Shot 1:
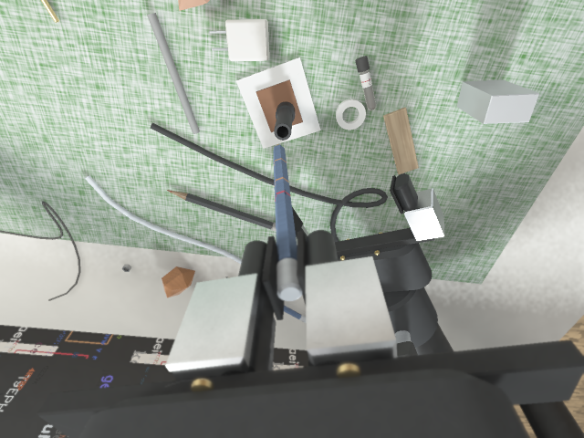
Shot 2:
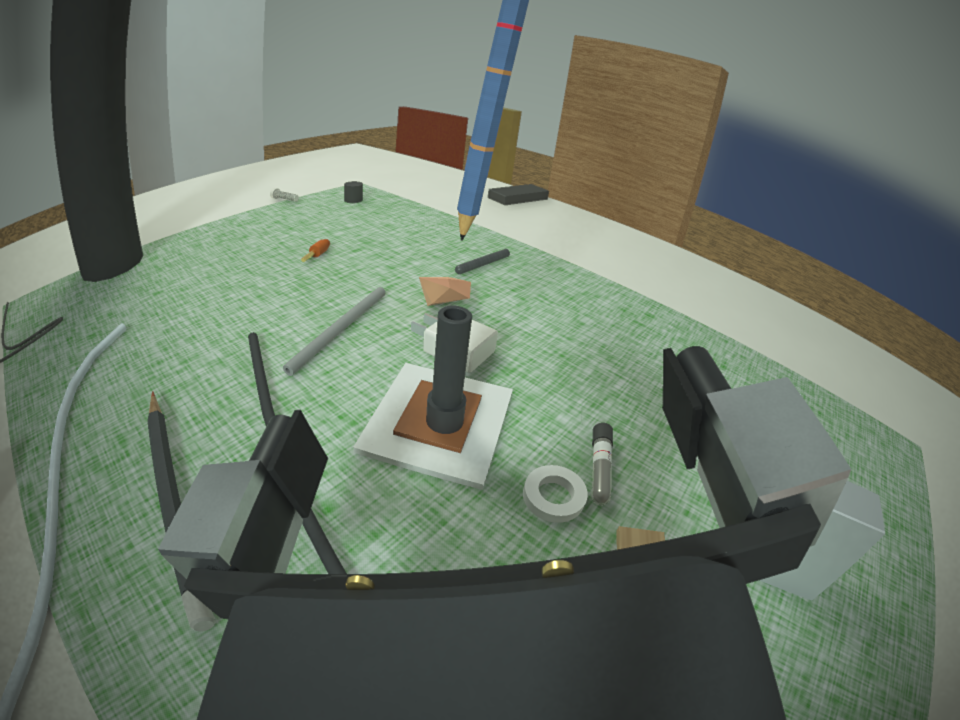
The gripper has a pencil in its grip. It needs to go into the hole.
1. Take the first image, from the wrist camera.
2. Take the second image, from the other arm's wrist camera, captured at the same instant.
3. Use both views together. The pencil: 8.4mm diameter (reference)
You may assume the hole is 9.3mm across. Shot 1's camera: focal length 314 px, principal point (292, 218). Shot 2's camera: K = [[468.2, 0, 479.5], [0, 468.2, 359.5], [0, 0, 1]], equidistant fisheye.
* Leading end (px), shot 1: (278, 144)
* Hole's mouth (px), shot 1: (282, 132)
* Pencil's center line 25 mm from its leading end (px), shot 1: (279, 157)
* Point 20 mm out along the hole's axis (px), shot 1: (281, 140)
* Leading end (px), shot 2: (461, 240)
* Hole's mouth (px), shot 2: (455, 313)
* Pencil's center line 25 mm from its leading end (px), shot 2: (475, 177)
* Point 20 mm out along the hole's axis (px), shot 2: (460, 269)
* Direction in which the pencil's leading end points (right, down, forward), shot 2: [-0.20, 0.77, 0.60]
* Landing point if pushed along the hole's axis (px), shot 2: (454, 311)
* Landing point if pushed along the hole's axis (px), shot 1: (280, 130)
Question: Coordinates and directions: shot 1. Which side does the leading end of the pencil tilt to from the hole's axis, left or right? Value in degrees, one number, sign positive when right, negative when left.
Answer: -5
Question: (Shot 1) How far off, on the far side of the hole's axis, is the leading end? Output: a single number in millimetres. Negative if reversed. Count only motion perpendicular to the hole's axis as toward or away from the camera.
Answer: -1.1
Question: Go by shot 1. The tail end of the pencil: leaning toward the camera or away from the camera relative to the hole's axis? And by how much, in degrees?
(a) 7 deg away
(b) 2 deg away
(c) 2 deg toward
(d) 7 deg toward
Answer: c
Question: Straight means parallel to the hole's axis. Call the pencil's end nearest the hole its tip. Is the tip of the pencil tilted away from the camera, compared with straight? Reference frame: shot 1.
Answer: Yes
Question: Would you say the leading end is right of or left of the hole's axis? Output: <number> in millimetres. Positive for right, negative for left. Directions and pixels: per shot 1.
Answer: -1.7
